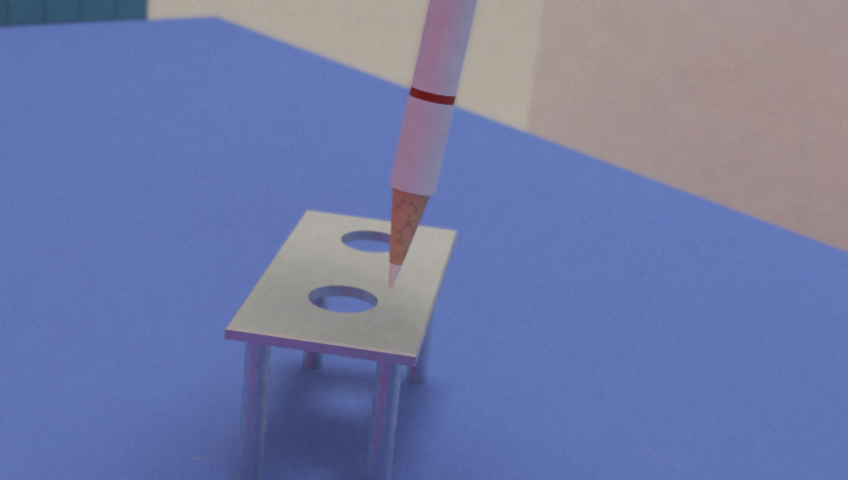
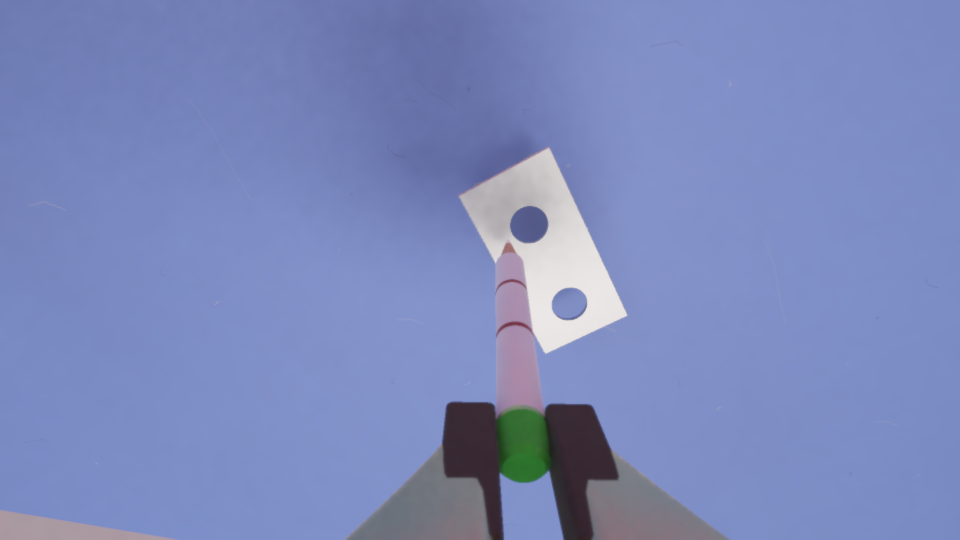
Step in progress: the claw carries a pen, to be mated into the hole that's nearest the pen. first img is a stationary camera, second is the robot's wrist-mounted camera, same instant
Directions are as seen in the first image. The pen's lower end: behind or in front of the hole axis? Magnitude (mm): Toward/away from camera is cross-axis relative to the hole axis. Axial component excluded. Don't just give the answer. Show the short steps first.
The first image: leading end at (390, 287), hole at (343, 298)
The second image: leading end at (507, 240), hole at (529, 225)
Let g be the gap along the axis, d the offset away from the first image's camera, and s the offset to the right in the first image
s ≈ 9.5 mm
In the first image it looks 3.2 mm out along the axis: 0.92 g + 0.38 d - 0.01 s = 3.2
In the second image it looks 1.3 mm out along the axis: 0.24 g + 0.96 d + 0.11 s = 1.3
Solving: g = 3.9 mm, d = -0.7 mm
Answer: In front, 0.7 mm
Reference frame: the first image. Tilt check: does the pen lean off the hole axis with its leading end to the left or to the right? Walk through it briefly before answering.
Leading end at (390, 287)
50 mm back along its center line: (443, 47)
If it were straight, that would be at (414, 46)
The difference has a component of 29.3 px to the right
At about 5.16 px/mm, that's 29.3 / 5.16 = 5.7 mm
Its tail end leans asin(5.7 / 50) = 7° that way, so its leading end points to the left
Answer: Left
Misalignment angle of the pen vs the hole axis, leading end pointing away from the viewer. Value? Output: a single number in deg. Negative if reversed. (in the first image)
-5
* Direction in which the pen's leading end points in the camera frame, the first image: [-0.21, 0.95, 0.24]
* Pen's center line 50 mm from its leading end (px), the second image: (513, 312)
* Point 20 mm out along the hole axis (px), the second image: (536, 238)
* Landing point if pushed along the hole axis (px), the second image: (507, 237)
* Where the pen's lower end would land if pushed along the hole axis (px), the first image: (388, 304)
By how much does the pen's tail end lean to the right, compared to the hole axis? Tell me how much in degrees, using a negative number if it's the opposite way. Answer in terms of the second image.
-2
